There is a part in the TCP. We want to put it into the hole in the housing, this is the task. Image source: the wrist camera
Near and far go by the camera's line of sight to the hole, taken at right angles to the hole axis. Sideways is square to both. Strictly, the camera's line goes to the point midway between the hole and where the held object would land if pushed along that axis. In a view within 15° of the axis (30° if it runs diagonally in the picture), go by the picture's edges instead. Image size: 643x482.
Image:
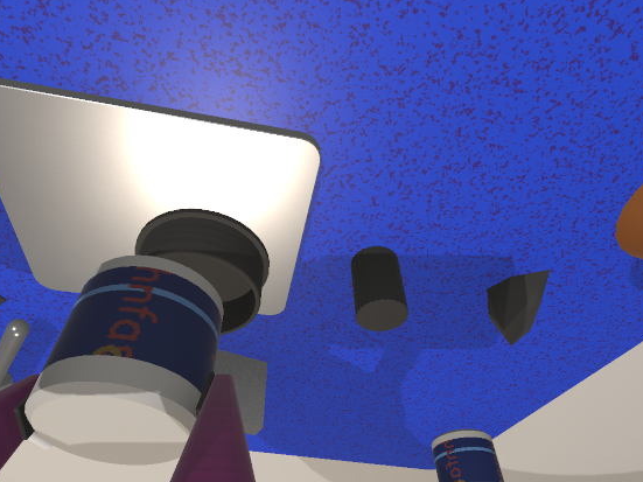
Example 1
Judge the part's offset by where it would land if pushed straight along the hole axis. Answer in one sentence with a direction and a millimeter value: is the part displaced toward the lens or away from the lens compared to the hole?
It is displaced 9.5 mm toward the lens.
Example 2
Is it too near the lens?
Yes
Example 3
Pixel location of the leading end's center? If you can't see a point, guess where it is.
[158, 300]
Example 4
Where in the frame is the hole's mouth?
[195, 298]
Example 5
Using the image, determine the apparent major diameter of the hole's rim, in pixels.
123 px
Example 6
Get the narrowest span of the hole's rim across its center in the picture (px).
76 px
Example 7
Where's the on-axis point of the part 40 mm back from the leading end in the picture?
[116, 428]
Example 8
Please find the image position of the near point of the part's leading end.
[166, 259]
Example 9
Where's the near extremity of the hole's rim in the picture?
[208, 259]
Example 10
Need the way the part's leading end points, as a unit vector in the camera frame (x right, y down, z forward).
[0.00, -0.73, 0.69]
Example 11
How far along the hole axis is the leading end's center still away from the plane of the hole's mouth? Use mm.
11.4 mm
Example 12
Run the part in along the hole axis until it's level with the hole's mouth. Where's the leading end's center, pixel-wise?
[166, 272]
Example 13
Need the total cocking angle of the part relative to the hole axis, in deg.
2.4°
